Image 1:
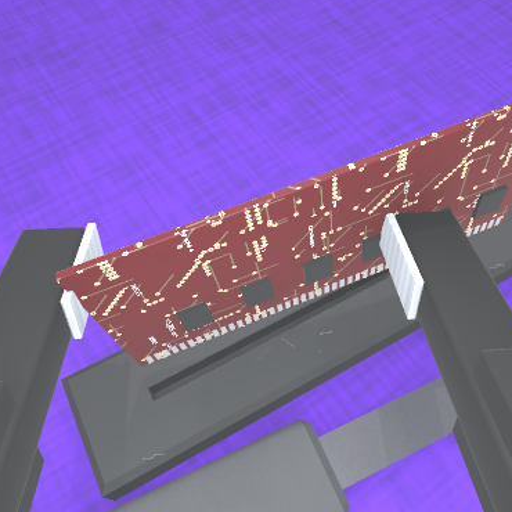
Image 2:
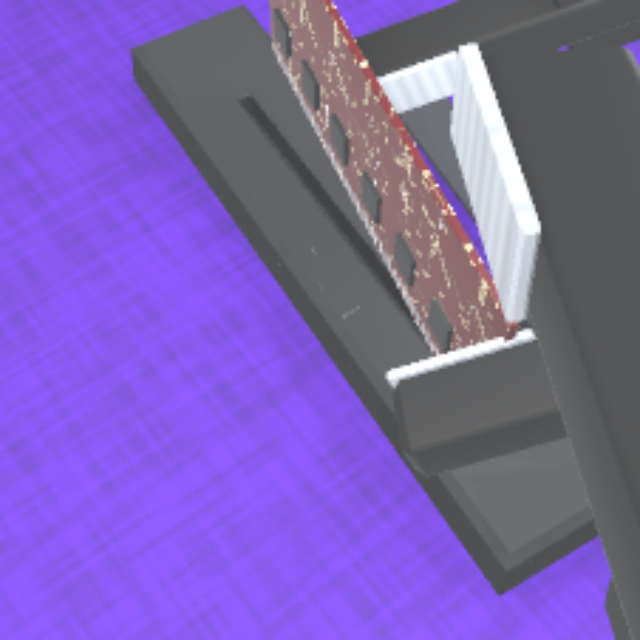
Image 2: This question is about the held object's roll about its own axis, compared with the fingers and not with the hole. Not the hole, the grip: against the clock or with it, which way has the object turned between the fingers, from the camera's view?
against
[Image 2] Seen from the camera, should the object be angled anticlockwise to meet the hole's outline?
Yes
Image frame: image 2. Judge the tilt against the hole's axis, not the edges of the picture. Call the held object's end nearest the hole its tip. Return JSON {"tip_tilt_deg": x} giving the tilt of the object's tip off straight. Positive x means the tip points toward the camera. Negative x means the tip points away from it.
{"tip_tilt_deg": -6.4}
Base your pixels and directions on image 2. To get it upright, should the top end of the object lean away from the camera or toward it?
away
